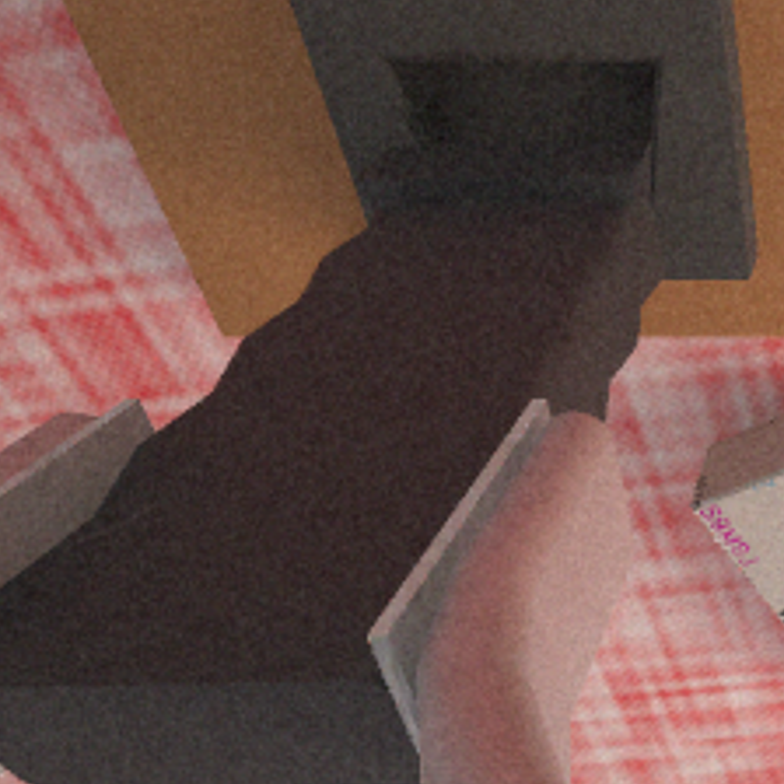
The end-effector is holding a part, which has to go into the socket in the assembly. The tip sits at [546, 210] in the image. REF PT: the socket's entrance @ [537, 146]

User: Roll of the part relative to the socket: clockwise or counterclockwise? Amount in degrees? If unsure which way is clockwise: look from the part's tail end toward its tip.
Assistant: 1° counterclockwise
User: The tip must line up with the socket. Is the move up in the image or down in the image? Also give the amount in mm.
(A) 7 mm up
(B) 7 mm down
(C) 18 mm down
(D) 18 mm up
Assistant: A
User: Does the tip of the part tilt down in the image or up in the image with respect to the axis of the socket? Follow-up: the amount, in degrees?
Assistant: 6° up
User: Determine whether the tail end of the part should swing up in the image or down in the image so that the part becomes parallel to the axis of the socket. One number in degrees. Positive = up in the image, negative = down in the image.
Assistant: 6
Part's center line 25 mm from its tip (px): [466, 332]
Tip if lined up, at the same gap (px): [529, 153]
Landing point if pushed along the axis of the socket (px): [554, 202]
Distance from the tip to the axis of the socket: 7 mm
